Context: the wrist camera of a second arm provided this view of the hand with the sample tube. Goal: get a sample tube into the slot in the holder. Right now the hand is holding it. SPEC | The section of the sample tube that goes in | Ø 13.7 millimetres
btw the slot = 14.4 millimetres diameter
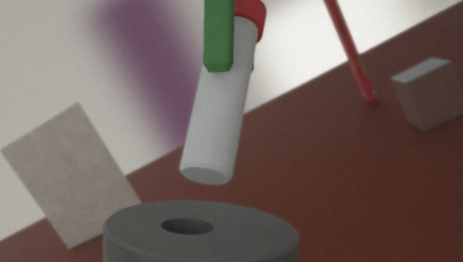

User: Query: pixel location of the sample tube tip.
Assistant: (204, 176)

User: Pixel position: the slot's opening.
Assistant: (187, 225)

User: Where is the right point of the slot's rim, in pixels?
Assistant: (213, 227)

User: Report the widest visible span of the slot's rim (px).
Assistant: 53

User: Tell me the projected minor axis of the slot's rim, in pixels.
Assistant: 16

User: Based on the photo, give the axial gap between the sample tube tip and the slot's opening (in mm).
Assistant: 14.2

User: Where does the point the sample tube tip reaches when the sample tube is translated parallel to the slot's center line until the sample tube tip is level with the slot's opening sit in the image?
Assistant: (202, 228)

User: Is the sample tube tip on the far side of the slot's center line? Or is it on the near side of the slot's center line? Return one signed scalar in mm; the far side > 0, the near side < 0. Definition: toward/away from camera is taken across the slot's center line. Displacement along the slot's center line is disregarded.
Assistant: -1.0

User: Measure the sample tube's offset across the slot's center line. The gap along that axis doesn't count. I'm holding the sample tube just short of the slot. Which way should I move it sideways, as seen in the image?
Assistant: Left.

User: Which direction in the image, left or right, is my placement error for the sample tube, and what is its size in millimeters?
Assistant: Right, 4.1 mm

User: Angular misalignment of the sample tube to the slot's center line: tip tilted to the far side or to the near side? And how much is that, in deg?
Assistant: 30.5° to the near side

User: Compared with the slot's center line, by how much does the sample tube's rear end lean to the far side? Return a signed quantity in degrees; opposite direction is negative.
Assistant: 30.5

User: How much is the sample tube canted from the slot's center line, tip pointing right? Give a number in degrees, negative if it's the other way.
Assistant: -8.9

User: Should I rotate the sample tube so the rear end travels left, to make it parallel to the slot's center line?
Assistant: yes
